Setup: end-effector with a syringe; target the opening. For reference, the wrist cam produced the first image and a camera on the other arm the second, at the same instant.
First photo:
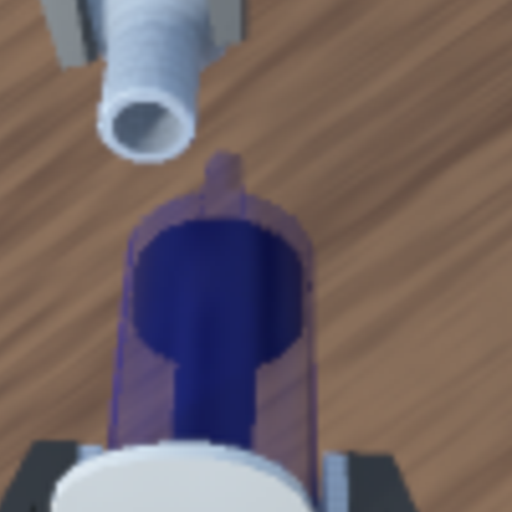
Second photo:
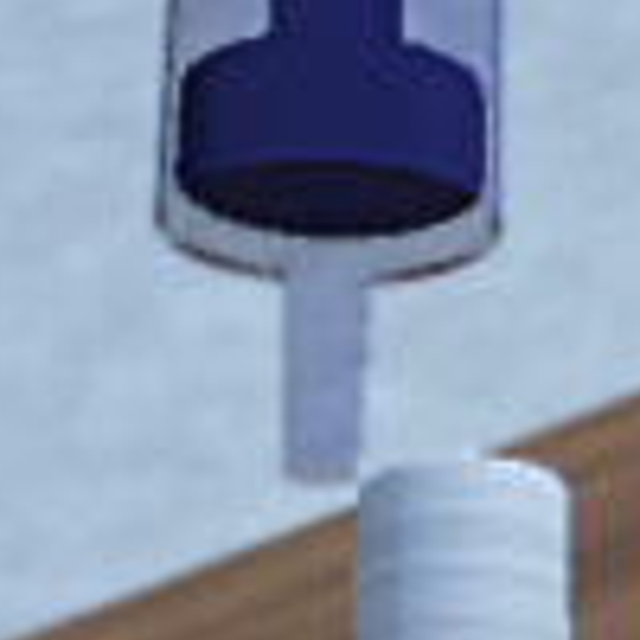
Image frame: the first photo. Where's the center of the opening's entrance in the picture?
x=146, y=128
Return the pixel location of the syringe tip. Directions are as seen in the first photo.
x=225, y=165
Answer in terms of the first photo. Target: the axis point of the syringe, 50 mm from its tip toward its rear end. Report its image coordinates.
x=209, y=503
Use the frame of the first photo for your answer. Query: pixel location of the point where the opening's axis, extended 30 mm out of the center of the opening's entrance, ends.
x=128, y=310
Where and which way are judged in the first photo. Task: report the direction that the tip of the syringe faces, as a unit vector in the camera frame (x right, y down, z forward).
[-0.01, -0.77, 0.64]
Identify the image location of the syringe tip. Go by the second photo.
x=319, y=476
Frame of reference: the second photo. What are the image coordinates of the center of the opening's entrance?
x=462, y=484
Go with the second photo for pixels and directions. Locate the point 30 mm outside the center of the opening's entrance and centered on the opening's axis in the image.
x=467, y=17
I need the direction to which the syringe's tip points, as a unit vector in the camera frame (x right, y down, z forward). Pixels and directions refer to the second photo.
[-0.01, 0.92, -0.39]
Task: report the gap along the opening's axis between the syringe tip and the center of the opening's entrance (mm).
2.2 mm
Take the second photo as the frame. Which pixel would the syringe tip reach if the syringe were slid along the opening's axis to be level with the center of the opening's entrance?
x=318, y=511
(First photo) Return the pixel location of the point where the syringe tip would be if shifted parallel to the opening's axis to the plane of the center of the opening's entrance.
x=225, y=153
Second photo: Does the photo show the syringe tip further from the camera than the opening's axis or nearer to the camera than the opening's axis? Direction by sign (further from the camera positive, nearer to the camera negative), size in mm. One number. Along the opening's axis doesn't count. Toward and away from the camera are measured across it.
6.2
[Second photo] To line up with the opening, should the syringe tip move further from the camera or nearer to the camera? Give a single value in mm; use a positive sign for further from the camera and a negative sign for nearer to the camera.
-6.2
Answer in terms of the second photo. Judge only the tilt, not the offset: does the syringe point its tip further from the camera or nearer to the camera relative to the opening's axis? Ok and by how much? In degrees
0°
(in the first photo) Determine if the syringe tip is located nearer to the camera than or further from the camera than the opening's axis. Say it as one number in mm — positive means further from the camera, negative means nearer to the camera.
3.2
